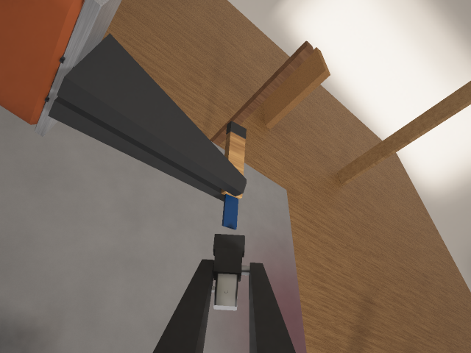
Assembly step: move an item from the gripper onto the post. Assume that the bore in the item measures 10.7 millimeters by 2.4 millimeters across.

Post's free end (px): (229,228)
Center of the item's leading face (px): (229,237)
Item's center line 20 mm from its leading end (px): (227,271)
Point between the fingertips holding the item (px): (231,268)
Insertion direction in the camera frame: [0.06, -0.88, 0.47]
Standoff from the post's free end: 6.5 mm
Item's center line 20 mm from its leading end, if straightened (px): (227,273)
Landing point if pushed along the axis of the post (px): (230,227)

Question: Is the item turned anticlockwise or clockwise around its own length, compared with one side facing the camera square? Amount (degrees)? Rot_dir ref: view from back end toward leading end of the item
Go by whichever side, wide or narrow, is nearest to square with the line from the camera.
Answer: 1° anticlockwise

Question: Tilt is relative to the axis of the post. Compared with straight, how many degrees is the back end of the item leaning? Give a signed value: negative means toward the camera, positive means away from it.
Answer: -8°

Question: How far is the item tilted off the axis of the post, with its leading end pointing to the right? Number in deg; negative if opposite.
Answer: 0

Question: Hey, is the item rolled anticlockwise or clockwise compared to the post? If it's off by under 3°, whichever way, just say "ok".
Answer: Anticlockwise

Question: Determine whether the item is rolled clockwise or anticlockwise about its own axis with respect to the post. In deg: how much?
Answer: 37° anticlockwise
